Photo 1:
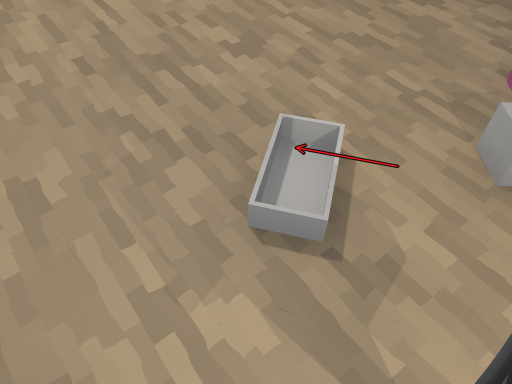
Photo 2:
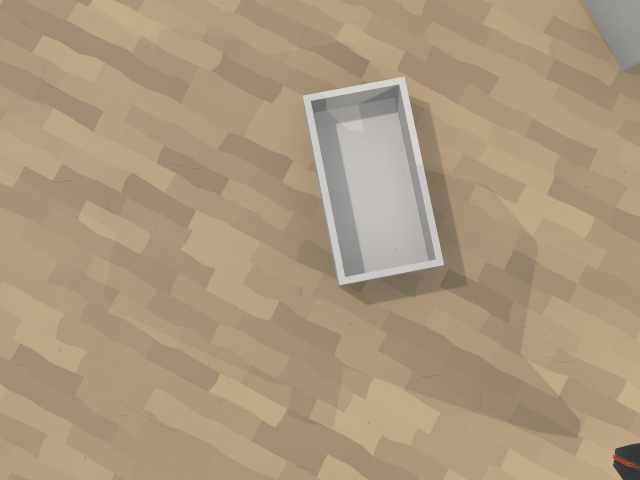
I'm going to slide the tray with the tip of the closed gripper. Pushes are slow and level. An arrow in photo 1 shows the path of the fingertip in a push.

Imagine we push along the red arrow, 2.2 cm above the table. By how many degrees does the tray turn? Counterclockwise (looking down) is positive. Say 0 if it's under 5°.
33
